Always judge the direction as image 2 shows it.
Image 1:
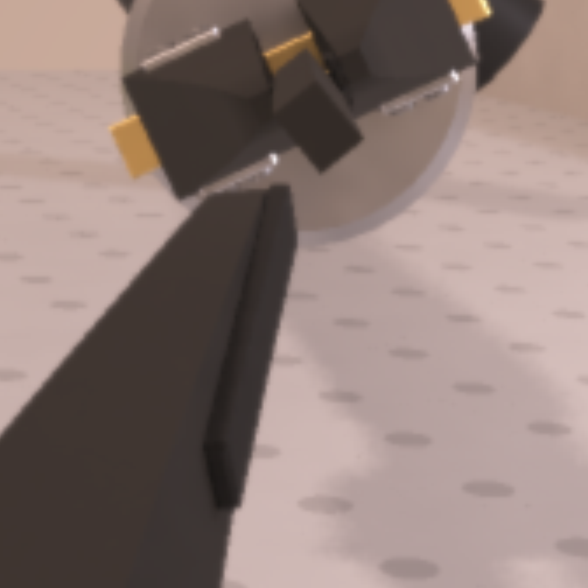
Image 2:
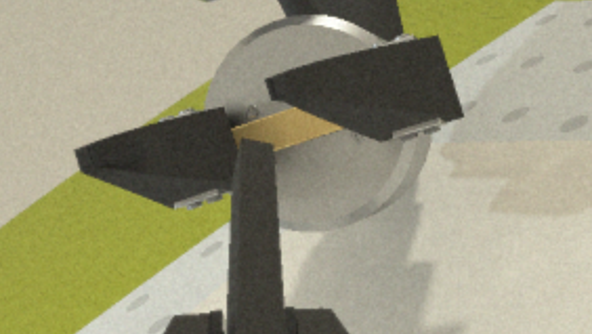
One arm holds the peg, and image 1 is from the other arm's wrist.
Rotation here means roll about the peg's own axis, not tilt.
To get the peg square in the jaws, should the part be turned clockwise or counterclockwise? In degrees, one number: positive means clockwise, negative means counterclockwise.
-14

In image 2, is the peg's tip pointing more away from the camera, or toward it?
Away
